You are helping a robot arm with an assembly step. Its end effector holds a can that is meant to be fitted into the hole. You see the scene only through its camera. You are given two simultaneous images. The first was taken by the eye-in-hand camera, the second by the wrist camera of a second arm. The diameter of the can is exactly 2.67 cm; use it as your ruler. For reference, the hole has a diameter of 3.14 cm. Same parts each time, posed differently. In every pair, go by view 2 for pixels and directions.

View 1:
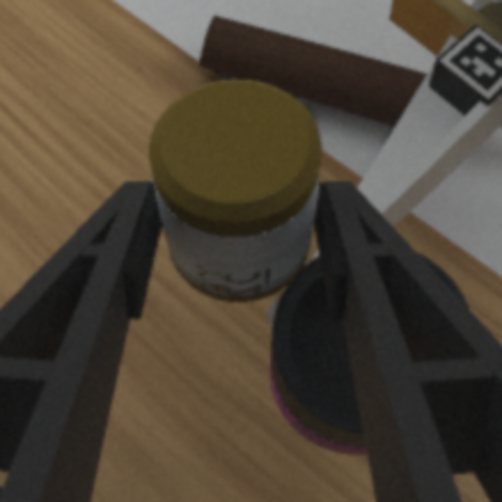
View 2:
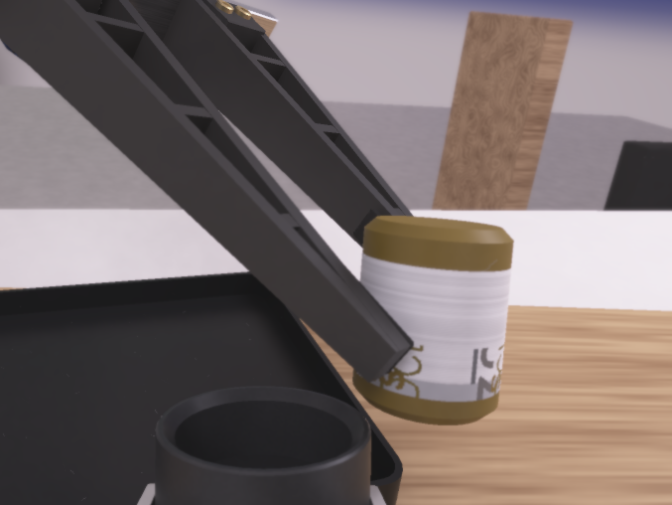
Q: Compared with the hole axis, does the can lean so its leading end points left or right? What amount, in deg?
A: Left, 3 degrees

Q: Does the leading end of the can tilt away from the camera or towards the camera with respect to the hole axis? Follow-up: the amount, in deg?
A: Away, 2 degrees

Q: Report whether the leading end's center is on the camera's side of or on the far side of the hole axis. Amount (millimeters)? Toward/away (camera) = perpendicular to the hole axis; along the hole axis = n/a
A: Far side, 11 mm
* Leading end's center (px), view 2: [422, 399]
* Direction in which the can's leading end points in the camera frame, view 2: [-0.07, 1.00, 0.07]

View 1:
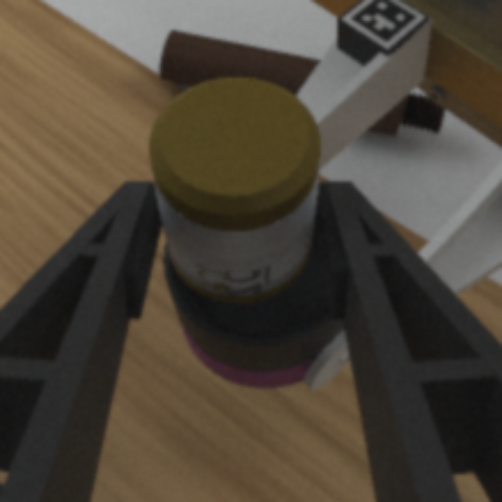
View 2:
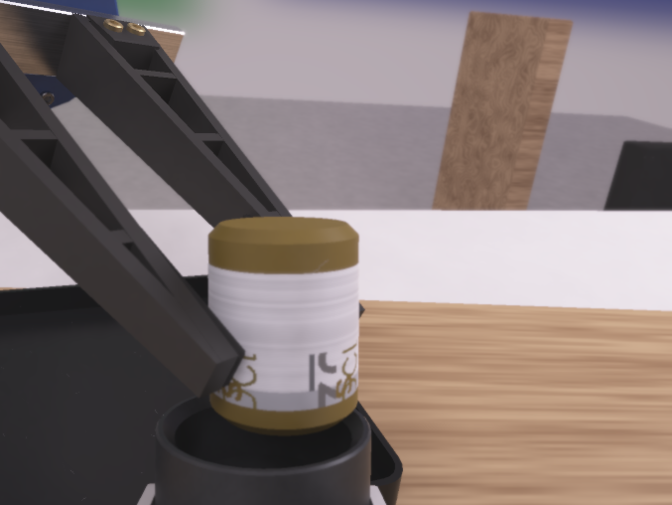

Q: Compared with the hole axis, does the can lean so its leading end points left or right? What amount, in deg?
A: Right, 1 degree

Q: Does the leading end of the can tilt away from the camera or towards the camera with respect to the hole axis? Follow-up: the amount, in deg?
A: Away, 2 degrees

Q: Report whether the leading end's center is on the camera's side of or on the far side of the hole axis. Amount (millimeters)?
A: Far side, 2 mm
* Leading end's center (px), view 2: [283, 406]
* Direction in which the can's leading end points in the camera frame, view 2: [0.00, 1.00, 0.08]

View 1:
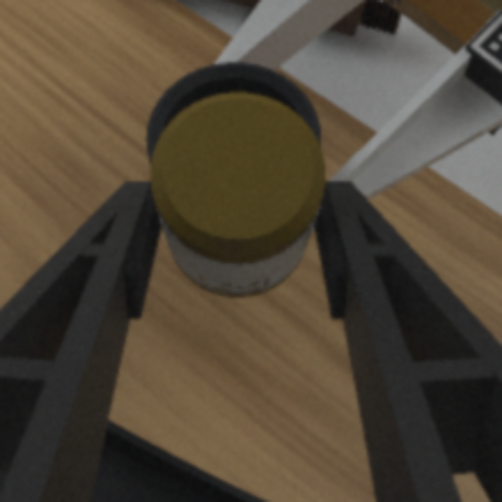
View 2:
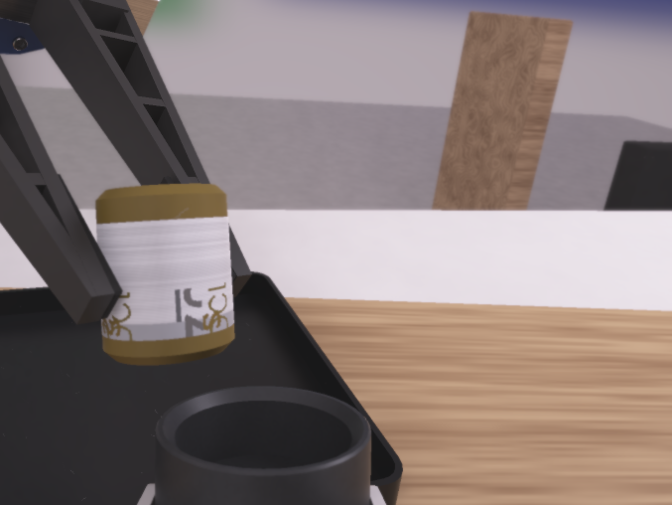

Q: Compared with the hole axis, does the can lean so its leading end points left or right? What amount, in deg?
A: Right, 4 degrees

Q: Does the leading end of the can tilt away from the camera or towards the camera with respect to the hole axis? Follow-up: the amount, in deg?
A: Towards, 3 degrees

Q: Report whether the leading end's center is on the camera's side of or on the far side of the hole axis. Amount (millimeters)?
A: Far side, 19 mm
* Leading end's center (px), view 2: [170, 351]
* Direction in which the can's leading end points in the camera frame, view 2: [0.06, 1.00, -0.02]

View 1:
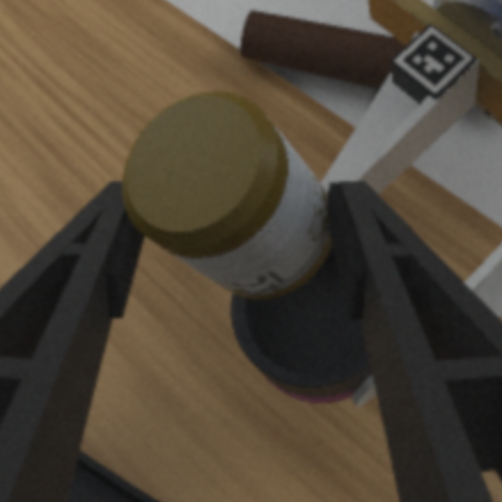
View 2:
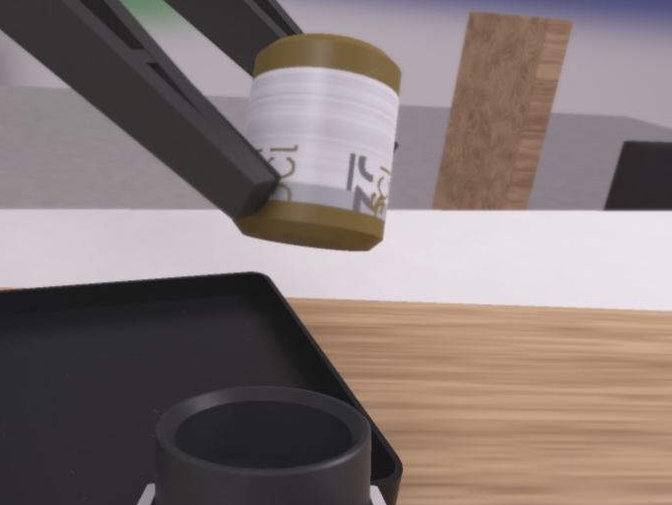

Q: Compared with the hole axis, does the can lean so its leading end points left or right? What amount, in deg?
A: Left, 7 degrees

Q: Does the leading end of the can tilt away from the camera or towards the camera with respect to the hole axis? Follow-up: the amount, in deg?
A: Towards, 10 degrees

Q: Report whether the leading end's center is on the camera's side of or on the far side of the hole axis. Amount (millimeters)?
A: 0 mm
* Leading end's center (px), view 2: [305, 242]
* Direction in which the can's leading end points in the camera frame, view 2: [-0.13, 0.98, -0.13]
